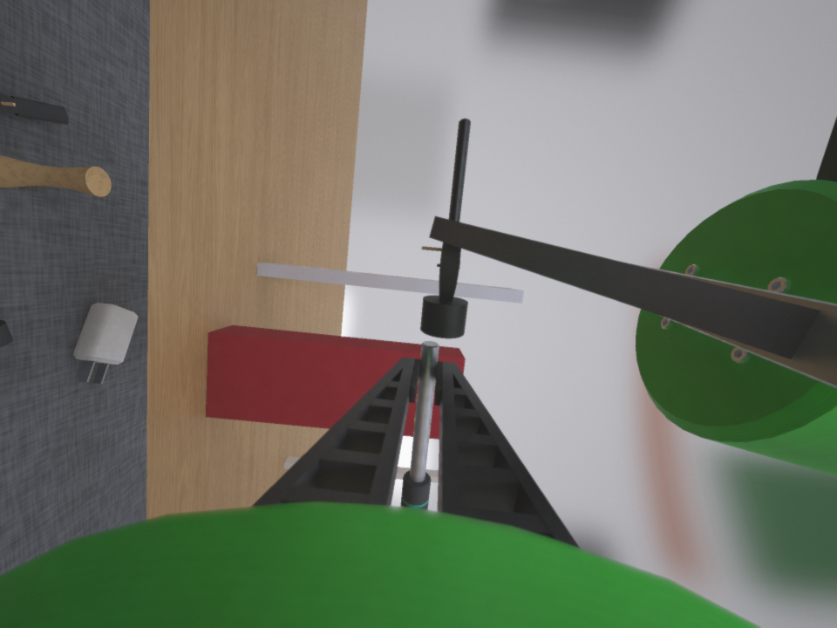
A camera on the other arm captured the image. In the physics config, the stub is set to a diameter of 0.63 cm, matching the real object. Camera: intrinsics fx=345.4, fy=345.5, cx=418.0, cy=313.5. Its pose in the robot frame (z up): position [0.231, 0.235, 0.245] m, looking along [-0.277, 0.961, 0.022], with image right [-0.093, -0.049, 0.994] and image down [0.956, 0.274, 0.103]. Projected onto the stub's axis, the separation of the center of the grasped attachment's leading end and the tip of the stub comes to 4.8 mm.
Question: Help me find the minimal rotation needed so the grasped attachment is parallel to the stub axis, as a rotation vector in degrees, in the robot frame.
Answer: [0, 0, 0]
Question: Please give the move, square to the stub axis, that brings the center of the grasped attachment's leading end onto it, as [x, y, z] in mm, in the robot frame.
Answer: [0.0, 0.2, -3.7]
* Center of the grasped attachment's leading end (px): (442, 331)
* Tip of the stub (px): (430, 343)
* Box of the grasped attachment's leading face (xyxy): [420, 325, 464, 338]
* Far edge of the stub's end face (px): (430, 341)
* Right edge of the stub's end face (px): (438, 344)
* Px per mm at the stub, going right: 2.8
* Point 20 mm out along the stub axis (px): (436, 288)
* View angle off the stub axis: 71 degrees
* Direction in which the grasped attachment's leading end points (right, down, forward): [-0.09, 0.96, 0.25]
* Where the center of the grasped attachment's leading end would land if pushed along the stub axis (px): (440, 344)
